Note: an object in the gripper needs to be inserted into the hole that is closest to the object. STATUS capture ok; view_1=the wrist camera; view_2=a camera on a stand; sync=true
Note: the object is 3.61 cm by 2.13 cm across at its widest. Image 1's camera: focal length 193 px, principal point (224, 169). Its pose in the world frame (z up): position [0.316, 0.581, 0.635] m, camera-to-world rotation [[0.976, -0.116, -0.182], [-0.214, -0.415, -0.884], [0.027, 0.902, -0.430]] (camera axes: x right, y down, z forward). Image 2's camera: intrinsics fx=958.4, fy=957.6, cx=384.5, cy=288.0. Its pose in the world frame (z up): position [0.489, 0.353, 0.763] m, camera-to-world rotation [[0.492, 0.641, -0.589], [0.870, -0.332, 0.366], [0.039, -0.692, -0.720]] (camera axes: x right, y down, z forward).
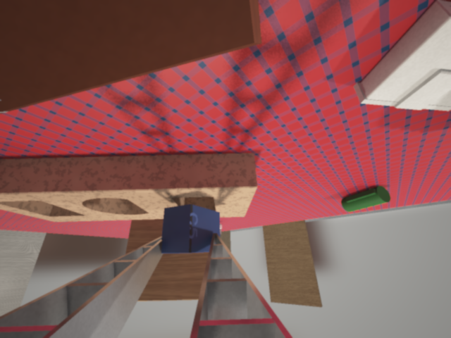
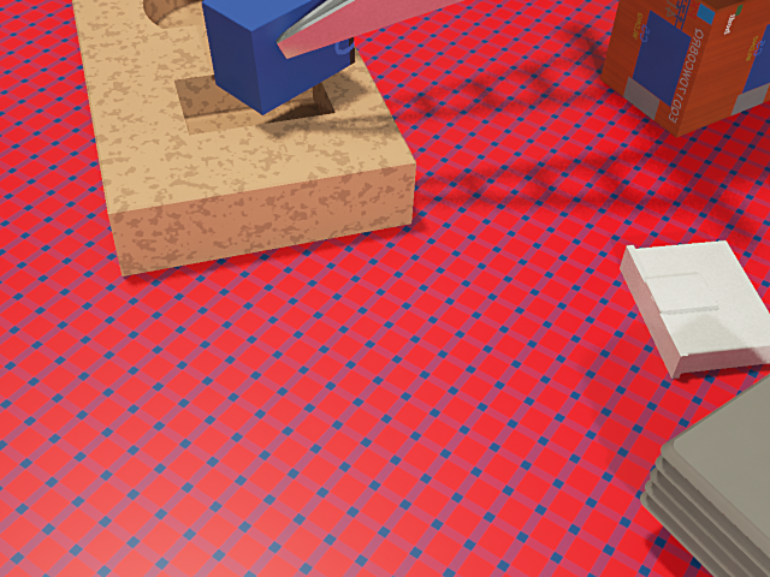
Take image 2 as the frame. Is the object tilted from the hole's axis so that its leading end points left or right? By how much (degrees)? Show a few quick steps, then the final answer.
Leading end at (286, 74)
20 mm back along its center line: (279, 14)
If it were straight, that would be at (283, 13)
The difference has a component of 4.2 px left
At about 3.57 px/mm, that's 4.2 / 3.57 = 1.2 mm
Its back end leans asin(1.2 / 20) = 3° that way, so its leading end points right
Answer: 3 deg right
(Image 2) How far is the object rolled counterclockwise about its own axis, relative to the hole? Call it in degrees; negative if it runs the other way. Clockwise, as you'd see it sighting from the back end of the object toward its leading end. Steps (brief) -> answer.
Across its leading end, its midline runs from (238, 100) to (331, 49)
Matched to the hole, that would run from (226, 85) to (345, 62)
So it's rolled about 28° counterclockwise
Answer: 28
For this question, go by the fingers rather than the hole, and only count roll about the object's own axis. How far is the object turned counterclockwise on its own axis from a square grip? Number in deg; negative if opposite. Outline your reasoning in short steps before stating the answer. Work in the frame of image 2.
Across its leading end, its midline runs from (238, 100) to (331, 49)
Square in the fingers, that would run from (226, 85) to (345, 62)
So it's rolled about 28° counterclockwise
Answer: 28
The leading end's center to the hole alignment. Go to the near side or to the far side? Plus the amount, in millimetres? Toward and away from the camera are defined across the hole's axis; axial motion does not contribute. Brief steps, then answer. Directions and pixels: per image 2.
Image 2: leading end at (286, 74), hole at (253, 96)
Image 1: leading end at (194, 210), hole at (196, 205)
Let g be the gap along the axis, d the offset away from image 2's camera, and s the offset to the right in image 2
s ≈ 10.1 mm
In image 2 it looks 6.0 mm out along the axis: 0.82 g + 0.57 d - 0.01 s = 6.0
In image 1 it looks -1.7 mm across the axis (right is positive): -1.0 d + 0.05 s = -1.7
Solving: g = 5.9 mm, d = 2.2 mm
Answer: 2.2 mm to the near side
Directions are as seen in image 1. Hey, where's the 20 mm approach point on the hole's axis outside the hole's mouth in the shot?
(195, 232)
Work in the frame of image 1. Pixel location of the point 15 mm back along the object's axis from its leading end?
(193, 232)
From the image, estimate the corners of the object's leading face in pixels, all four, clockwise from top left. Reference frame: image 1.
(164, 207), (190, 203), (219, 212), (196, 214)
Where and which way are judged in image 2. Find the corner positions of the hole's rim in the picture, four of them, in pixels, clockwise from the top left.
(173, 80), (312, 61), (335, 113), (189, 135)
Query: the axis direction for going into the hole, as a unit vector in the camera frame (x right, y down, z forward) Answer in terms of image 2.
[-0.04, 0.69, 0.72]
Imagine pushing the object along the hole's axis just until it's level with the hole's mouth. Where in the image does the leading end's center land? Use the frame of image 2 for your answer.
(287, 91)
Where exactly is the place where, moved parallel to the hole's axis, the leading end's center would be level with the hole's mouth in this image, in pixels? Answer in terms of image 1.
(194, 201)
